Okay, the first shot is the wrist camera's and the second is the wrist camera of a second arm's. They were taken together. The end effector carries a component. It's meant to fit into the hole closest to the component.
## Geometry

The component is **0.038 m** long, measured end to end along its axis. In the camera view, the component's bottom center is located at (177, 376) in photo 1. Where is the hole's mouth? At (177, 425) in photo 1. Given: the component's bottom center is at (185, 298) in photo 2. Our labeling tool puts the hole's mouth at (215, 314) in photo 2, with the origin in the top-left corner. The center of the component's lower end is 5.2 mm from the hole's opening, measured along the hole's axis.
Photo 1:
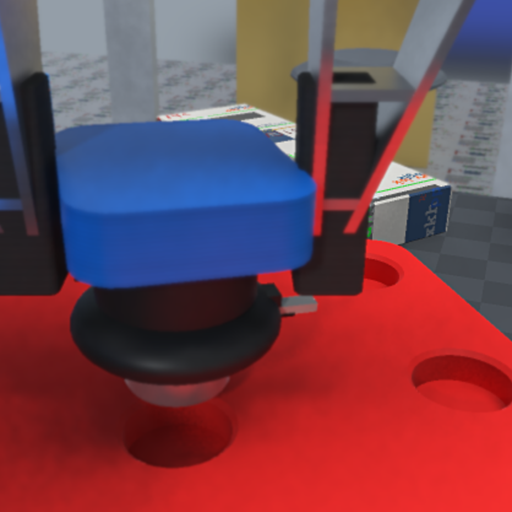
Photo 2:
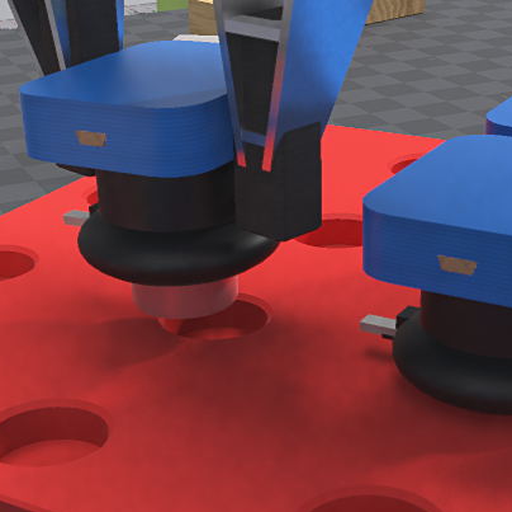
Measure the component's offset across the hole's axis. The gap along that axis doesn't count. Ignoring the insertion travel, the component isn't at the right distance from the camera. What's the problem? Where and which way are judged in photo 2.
It's too close to the camera.
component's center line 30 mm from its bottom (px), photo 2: (172, 122)
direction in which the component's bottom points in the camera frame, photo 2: [0.05, 0.90, 0.44]
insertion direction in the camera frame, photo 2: [0.03, 0.89, 0.45]
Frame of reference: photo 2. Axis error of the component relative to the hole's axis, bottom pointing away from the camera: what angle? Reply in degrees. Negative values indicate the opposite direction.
-1
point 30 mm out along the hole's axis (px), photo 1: (169, 259)
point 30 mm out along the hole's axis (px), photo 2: (206, 145)
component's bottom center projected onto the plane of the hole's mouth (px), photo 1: (178, 401)
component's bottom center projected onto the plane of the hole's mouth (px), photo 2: (187, 326)
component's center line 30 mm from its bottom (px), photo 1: (175, 209)
